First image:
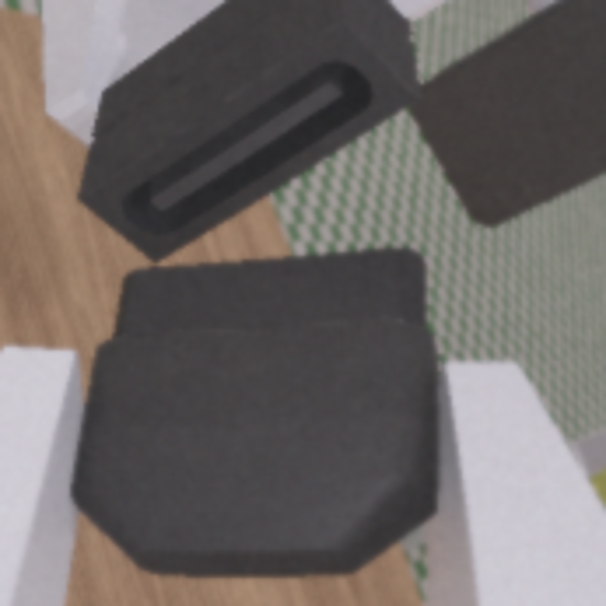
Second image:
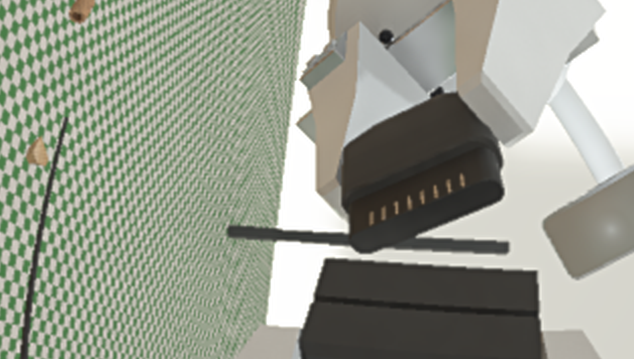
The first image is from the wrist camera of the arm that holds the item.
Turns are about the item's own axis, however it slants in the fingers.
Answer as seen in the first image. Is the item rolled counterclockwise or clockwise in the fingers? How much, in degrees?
15° counterclockwise
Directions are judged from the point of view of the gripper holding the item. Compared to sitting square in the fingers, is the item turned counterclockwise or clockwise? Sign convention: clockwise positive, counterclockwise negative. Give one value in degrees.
-15
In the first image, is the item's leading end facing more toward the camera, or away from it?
away
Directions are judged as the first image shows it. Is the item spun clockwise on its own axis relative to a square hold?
no
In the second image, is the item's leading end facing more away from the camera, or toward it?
toward
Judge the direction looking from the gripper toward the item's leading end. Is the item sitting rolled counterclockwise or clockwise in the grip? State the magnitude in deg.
15° counterclockwise
